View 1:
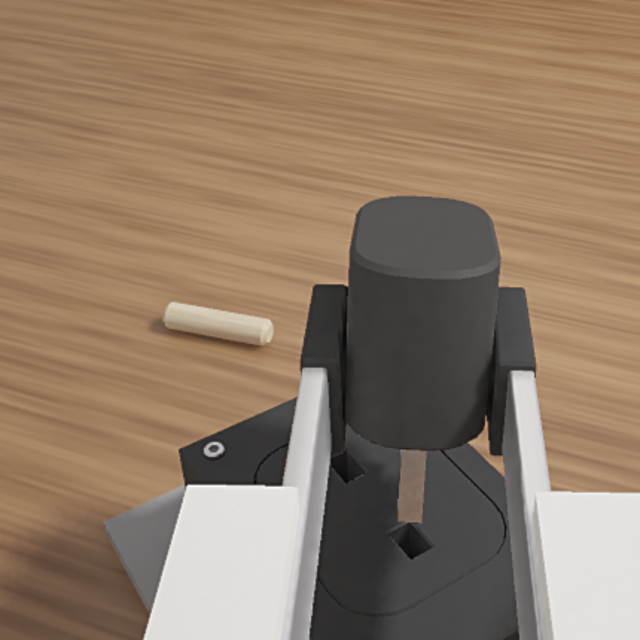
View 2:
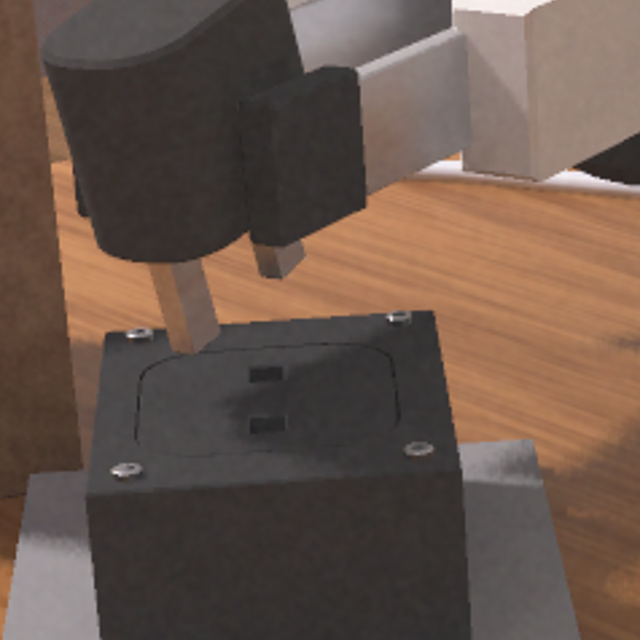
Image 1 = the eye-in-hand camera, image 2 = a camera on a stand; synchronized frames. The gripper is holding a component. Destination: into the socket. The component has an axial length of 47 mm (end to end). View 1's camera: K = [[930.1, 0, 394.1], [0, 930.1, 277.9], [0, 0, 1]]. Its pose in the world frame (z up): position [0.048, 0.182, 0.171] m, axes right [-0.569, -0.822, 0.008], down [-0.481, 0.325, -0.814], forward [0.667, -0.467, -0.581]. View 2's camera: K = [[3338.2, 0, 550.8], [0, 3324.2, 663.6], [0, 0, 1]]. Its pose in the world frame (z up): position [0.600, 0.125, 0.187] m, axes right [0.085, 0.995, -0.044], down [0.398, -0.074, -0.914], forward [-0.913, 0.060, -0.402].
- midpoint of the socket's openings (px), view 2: x=267, y=397
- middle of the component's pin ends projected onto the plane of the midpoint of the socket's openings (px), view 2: x=248, y=383
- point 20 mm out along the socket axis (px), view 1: x=376, y=425
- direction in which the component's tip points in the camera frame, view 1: [-0.04, 0.92, 0.38]
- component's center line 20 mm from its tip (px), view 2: x=207, y=182
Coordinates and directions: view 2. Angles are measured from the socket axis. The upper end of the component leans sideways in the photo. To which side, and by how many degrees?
Left, 9°
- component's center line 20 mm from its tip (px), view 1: x=416, y=378
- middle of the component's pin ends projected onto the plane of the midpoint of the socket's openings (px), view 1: x=409, y=517
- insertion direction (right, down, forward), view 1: [-0.01, 0.81, 0.58]
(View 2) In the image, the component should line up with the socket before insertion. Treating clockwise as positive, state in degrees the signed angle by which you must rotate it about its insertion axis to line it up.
-36°
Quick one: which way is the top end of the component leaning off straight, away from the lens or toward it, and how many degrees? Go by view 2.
Toward the lens, 9°
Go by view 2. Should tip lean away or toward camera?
toward
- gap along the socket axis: 11.5 mm
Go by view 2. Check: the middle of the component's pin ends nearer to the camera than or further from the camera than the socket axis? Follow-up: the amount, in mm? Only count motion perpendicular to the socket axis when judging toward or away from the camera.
further, 6.9 mm
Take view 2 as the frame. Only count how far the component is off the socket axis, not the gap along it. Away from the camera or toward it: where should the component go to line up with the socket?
Toward it
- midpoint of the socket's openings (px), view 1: x=376, y=500
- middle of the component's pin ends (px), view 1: x=410, y=475
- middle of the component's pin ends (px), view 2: x=241, y=306
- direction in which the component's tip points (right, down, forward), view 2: [0.19, 0.81, 0.55]
